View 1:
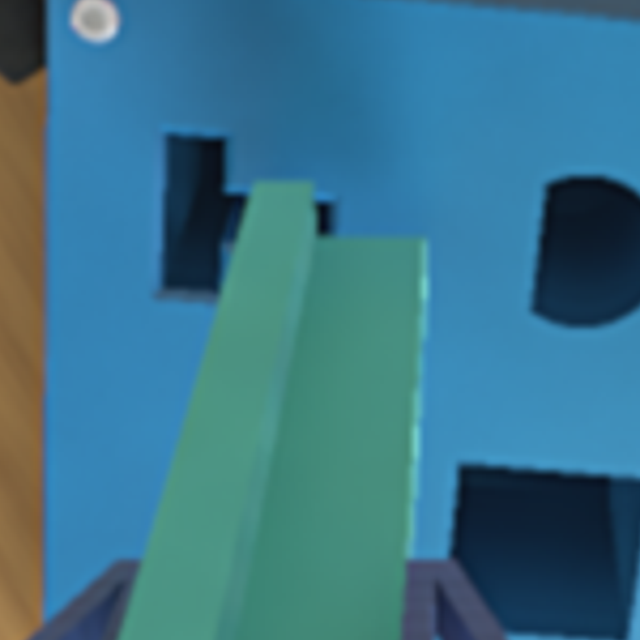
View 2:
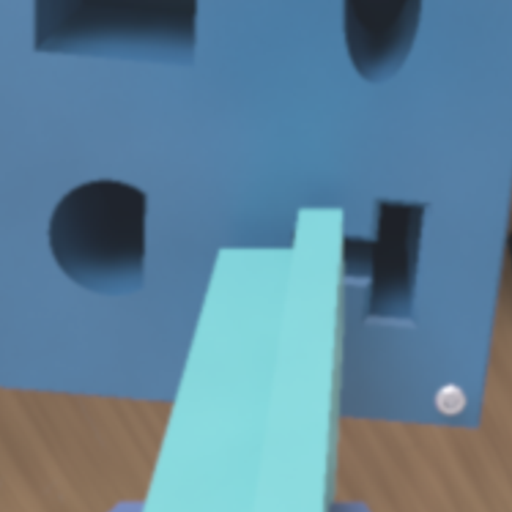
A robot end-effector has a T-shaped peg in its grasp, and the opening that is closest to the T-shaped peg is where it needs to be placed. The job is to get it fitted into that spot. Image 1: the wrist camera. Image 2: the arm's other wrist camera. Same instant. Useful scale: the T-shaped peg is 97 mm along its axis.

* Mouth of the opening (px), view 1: (245, 222)
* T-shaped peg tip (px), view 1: (342, 257)
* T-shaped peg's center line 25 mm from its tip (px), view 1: (327, 351)
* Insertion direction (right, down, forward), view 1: [0.00, -0.41, 0.91]
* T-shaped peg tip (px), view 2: (282, 265)
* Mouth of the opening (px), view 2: (357, 260)
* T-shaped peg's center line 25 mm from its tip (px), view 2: (271, 329)
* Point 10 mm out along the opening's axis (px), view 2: (357, 283)
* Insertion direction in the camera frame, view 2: [0.00, -0.40, 0.92]
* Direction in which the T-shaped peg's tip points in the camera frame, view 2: [0.00, -0.40, 0.92]
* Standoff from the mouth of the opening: 6.7 mm
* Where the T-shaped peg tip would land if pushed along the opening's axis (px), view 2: (284, 250)
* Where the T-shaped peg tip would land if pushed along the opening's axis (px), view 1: (346, 236)
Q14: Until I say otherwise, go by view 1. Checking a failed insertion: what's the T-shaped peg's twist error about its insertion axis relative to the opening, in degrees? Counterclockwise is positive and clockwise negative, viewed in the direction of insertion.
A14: 5.5°
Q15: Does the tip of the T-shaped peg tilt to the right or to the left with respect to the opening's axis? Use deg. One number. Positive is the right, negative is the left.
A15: 0.0
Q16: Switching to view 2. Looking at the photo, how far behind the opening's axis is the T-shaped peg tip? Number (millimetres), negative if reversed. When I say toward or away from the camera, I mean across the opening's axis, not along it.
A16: -0.4
